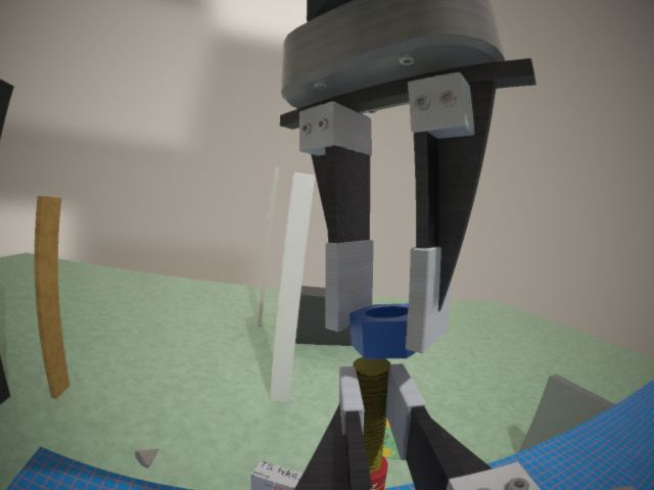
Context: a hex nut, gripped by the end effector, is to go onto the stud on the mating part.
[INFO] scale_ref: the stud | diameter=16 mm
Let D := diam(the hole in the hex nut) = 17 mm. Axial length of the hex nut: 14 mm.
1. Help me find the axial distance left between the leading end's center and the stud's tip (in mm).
9.1
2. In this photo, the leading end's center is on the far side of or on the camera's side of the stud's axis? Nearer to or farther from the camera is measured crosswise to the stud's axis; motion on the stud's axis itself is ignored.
camera's side
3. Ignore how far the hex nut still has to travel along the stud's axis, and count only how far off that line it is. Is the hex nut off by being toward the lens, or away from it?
Toward the lens, 2.9 mm.
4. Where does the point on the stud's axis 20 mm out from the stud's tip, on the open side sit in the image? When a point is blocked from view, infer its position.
[374, 316]
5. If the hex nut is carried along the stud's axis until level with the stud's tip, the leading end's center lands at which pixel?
[388, 367]
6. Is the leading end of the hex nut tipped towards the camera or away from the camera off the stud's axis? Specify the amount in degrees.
3 degrees towards
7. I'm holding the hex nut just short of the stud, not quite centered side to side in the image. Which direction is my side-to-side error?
Rightward.
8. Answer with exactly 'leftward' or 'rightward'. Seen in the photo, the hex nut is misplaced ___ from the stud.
rightward
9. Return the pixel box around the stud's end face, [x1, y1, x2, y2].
[354, 355, 390, 371]
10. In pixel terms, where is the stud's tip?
[372, 363]
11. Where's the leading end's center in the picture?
[389, 346]
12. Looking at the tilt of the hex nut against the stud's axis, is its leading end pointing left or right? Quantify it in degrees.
5 degrees right
